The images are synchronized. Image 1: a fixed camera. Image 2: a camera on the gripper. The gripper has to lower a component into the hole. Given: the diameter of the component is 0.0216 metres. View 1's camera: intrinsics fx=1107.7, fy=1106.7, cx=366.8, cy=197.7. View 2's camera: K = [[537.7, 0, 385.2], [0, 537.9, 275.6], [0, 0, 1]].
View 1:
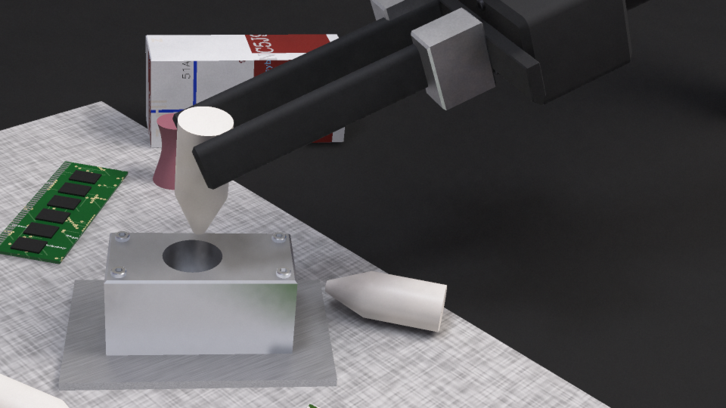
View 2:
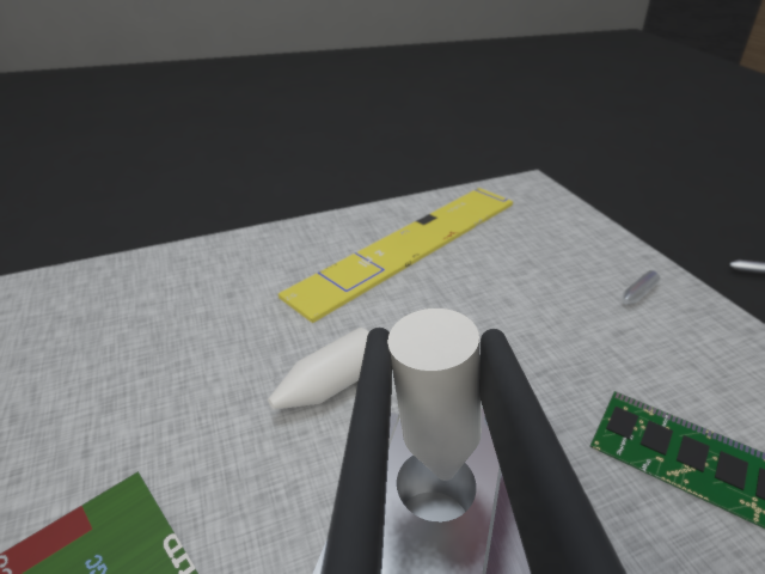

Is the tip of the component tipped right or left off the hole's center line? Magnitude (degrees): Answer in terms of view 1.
left, 2 deg
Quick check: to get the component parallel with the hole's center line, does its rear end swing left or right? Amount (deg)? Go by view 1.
left, 2 deg
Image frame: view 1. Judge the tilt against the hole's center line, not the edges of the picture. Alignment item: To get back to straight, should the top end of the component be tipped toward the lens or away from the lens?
The top end should be tipped 6° away from the lens.
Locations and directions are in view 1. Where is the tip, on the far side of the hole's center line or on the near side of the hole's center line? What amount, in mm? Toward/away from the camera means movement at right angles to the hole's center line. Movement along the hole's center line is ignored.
far side, 3.0 mm
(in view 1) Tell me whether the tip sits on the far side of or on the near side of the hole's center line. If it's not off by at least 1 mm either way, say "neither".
far side
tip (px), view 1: (199, 230)
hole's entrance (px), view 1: (192, 255)
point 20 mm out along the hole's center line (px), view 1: (193, 215)
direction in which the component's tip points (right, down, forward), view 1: [-0.14, 0.81, 0.58]
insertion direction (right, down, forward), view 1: [-0.09, 0.86, 0.50]
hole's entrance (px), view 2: (436, 483)
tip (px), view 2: (445, 472)
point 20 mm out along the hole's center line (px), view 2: (439, 443)
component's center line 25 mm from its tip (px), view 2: (440, 417)
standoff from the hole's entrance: 10.6 mm
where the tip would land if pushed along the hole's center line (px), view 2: (443, 493)
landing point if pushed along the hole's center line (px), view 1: (198, 252)
